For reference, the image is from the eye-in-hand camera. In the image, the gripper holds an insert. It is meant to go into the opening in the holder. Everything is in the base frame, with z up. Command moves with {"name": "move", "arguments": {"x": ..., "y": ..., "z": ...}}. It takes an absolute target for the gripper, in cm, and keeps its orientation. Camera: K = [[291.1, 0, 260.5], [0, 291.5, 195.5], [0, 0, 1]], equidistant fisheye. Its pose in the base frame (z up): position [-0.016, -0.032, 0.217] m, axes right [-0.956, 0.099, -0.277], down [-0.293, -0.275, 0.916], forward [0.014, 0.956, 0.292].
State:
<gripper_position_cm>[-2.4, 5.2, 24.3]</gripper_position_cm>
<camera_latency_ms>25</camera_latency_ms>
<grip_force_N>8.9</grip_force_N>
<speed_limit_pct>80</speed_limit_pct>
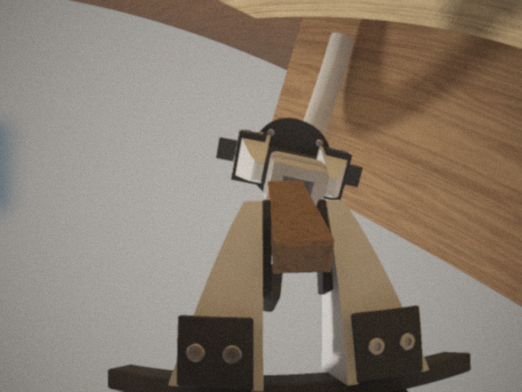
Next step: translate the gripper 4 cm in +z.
{"name": "move", "arguments": {"x": -2.4, "y": 5.2, "z": 28.3}}

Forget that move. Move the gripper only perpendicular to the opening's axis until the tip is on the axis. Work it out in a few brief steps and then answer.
Now at [-2.4, 5.2, 24.3]
Move by [-0.6, 0.0, 0.1]
x: -2.4 - 0.6 = -3.0
y: 5.2 + 0.0 = 5.2
z: 24.3 + 0.1 = 24.4
Final answer: {"name": "move", "arguments": {"x": -3.0, "y": 5.2, "z": 24.4}}
